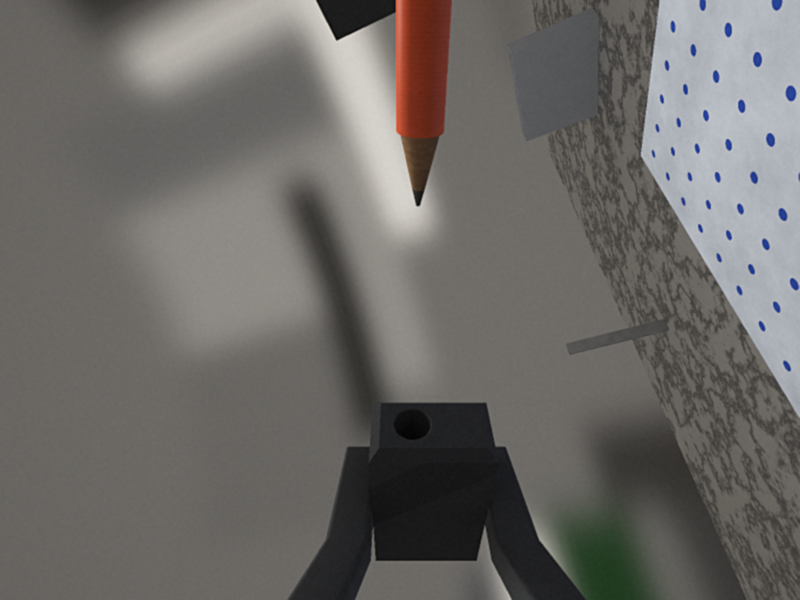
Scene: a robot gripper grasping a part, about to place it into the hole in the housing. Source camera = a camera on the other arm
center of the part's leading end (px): (417, 205)
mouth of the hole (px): (412, 423)
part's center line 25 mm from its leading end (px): (422, 46)
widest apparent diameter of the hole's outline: 37 px
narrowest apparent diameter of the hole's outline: 30 px
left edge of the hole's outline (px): (393, 423)
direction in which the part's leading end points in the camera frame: [0.00, 0.81, 0.59]
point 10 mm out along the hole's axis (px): (413, 394)
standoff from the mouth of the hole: 51.2 mm
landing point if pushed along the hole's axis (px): (413, 398)

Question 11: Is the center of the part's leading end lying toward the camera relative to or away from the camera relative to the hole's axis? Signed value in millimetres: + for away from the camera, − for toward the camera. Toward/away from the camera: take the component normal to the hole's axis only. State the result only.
7.8
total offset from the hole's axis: 7.8 mm
